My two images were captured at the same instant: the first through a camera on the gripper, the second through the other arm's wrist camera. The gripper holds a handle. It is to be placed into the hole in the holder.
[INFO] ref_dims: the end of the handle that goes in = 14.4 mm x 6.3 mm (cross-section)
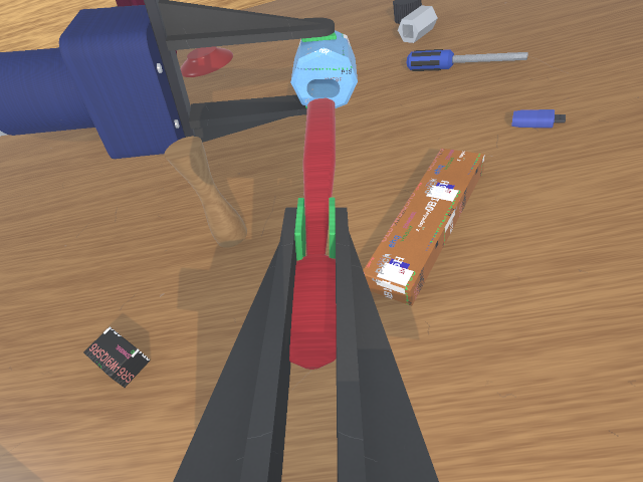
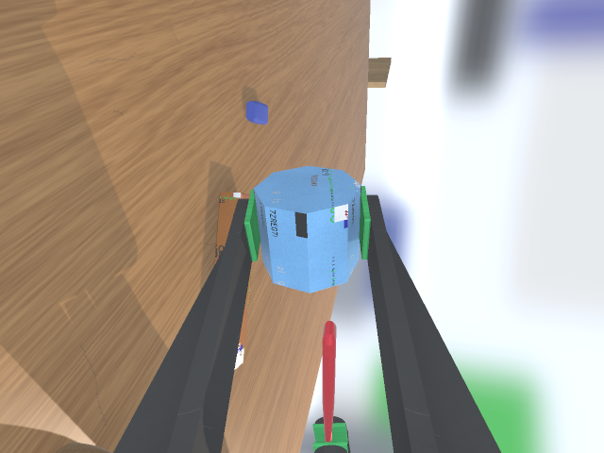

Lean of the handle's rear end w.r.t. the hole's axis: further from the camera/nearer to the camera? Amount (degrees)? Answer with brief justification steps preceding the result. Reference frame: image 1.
Leading end at [321, 101]
50 mm back along its center line: [319, 159]
If it were straight, that would be at [319, 157]
The difference has a component of 1.8 px further from the camera
At about 1.9 px/mm, that's 1.8 / 1.9 = 0.9 mm
Its rear end leans asin(0.9 / 50) = 1° that way, so its leading end points nearer to the camera
Answer: Further, 1 degree
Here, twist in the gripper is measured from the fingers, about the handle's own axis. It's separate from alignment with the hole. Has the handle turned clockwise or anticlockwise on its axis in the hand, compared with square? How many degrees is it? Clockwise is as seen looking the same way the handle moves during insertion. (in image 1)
Anticlockwise, 5 degrees
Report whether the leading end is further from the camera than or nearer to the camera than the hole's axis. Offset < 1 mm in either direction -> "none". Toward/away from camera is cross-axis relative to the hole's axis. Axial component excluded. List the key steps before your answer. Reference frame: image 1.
Image 1: leading end at [321, 101], hole at [323, 88]
Image 2: leading end at [329, 327], hole at [303, 266]
Let g be the gap along the axis, d the offset away from image 1's camera, and s the offset to the right in image 1
s ≈ -0.8 mm
In image 1 it looks 6.4 mm out along the axis: 0.44 g + 0.9 d = 6.4
In image 2 it looks 29.2 mm out along the axis: 0.79 g - 0.01 d - 0.61 s = 29.2
Solving: g = 36.2 mm, d = -10.6 mm
Answer: Nearer
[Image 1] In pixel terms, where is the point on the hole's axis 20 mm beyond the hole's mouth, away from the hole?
[322, 105]
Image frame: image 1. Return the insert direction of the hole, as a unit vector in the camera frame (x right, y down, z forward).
[0.02, -0.73, 0.69]
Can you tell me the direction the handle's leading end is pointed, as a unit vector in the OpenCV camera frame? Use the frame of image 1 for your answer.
[0.02, -0.74, 0.67]
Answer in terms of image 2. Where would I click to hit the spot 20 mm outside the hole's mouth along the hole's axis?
[305, 301]
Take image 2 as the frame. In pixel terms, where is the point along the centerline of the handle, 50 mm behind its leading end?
[328, 393]
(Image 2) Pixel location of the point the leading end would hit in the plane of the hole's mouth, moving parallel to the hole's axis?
[328, 266]
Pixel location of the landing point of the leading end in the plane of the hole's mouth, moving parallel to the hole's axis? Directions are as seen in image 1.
[322, 71]
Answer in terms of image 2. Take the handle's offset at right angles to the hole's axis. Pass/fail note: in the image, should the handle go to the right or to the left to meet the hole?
To the left
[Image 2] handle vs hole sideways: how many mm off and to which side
10.4 mm, right
